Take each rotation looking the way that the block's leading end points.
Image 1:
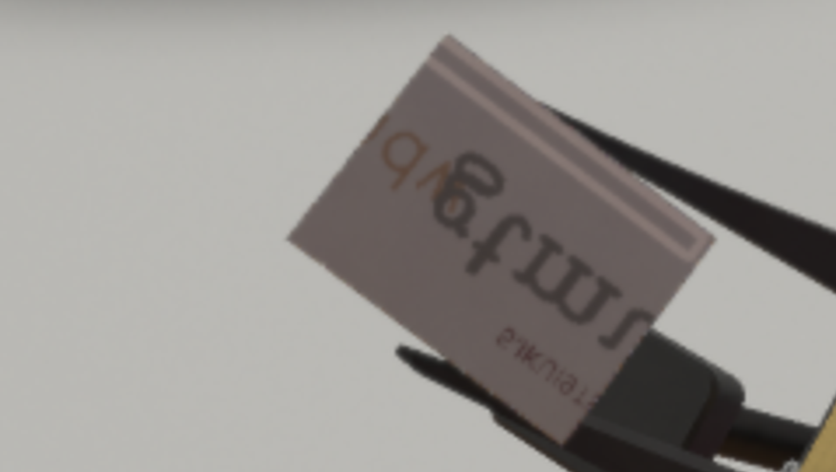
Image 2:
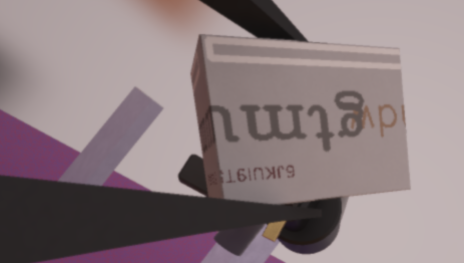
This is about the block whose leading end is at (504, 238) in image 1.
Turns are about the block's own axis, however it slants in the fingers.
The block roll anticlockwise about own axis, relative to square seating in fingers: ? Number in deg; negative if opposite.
8
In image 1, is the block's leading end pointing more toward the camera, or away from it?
toward
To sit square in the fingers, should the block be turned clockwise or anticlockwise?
clockwise
